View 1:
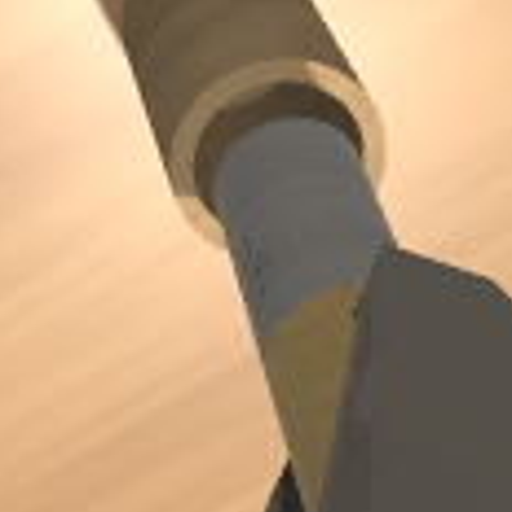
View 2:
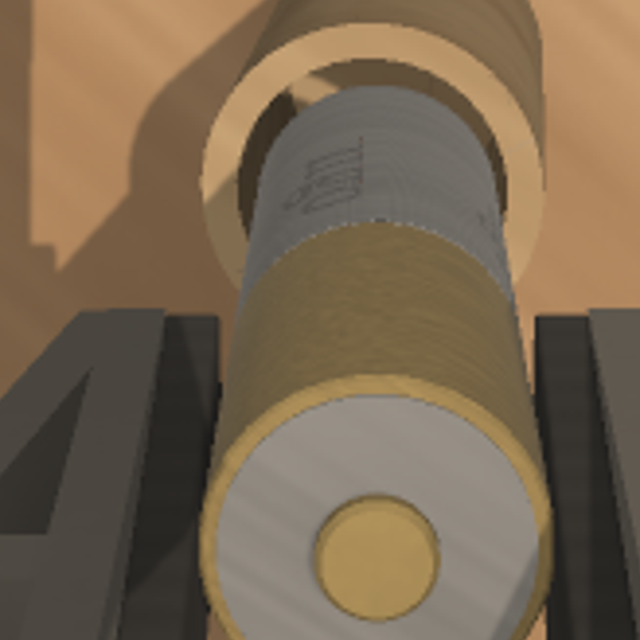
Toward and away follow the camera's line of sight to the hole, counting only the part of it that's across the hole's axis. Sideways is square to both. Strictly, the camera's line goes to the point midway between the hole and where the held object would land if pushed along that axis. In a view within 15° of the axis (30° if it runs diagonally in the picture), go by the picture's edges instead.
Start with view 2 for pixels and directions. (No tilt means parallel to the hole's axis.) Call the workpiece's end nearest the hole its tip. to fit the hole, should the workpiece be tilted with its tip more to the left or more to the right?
right

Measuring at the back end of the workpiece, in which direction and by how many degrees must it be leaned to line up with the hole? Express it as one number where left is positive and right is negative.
+4°
